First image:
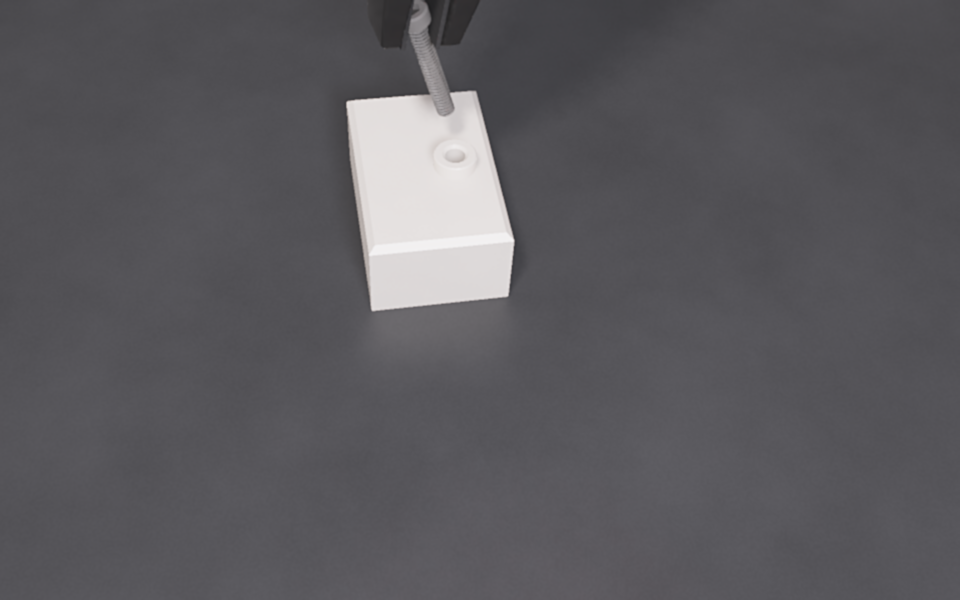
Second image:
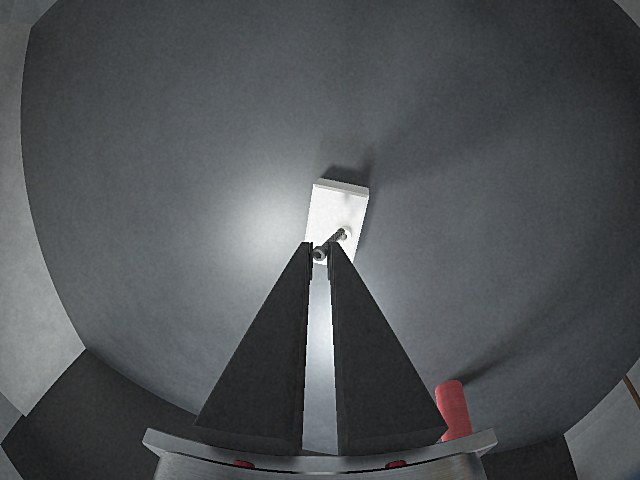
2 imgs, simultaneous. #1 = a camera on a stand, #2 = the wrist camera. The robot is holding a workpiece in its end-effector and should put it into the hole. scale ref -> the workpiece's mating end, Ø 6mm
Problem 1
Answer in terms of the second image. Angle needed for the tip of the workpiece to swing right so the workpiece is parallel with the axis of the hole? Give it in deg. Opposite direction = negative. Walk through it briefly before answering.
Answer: Tip at [341, 231]
30 mm back along its center line: [325, 247]
If it were straight, that would be at [337, 249]
The difference has a component of 12.5 px left
At about 1.57 px/mm, that's 12.5 / 1.57 = 8.0 mm
Its back end leans asin(8.0 / 30) = 15° that way, so its tip points right
Answer: -15

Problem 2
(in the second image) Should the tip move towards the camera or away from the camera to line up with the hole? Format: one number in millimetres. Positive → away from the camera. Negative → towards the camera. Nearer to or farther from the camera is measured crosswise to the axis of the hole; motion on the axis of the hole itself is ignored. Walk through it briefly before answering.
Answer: The second image: tip at [341, 231], hole at [343, 236]
The first image: tip at [446, 110], hole at [455, 153]
Let g be the gap along the axis, d the offset away from the second image's camera, and s the offset to the right in the second image
s ≈ -1.8 mm
In the second image it looks -3.7 mm out along the axis: 0.4 g + 0.92 d + 0.01 s = -3.7
In the first image it looks 13.3 mm out along the axis: 0.72 g - 0.68 d + 0.14 s = 13.3
Solving: g = 10.7 mm, d = -8.6 mm
Answer: 8.6

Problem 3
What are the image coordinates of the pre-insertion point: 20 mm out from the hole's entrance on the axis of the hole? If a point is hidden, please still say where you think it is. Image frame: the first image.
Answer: [457, 105]

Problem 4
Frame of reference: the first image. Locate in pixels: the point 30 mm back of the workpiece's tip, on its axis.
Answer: [421, 39]

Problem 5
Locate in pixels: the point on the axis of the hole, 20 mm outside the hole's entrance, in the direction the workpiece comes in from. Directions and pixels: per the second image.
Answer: [340, 247]

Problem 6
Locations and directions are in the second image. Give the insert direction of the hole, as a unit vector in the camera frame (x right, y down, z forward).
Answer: [0.16, -0.41, 0.90]

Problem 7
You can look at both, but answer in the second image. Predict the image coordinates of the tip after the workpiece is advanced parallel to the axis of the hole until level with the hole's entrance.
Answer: [342, 226]

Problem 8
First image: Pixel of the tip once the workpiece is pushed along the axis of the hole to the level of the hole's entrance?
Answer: [445, 135]

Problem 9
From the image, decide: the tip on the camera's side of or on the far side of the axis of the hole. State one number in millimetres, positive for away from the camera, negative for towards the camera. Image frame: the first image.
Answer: 8.2

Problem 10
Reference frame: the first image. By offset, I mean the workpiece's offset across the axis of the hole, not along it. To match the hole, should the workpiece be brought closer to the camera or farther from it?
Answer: Closer
